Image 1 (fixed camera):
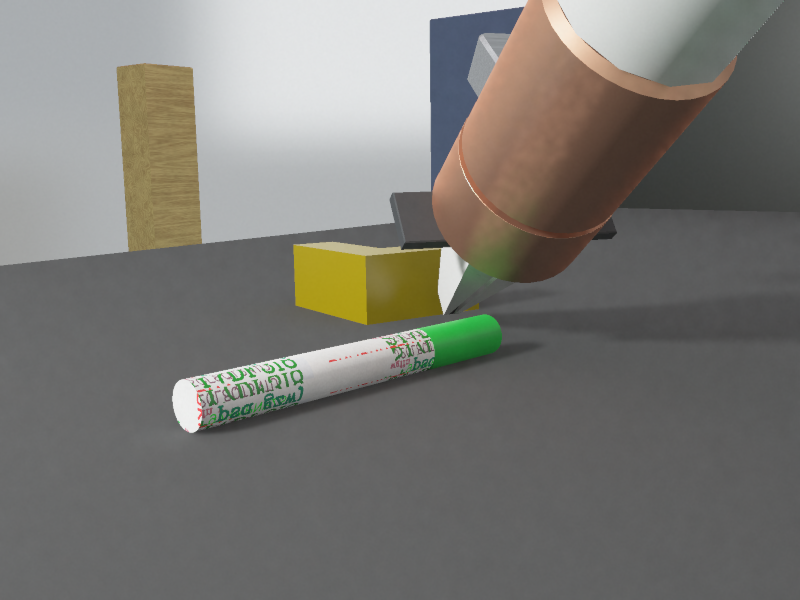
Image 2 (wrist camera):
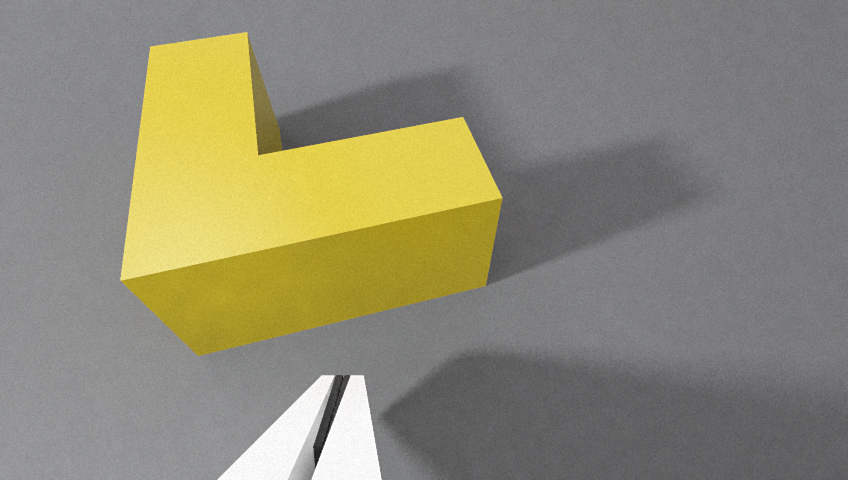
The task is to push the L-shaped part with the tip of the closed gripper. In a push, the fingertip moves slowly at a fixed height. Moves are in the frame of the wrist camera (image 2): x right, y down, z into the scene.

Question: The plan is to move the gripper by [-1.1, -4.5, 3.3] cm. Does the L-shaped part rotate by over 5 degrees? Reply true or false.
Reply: true
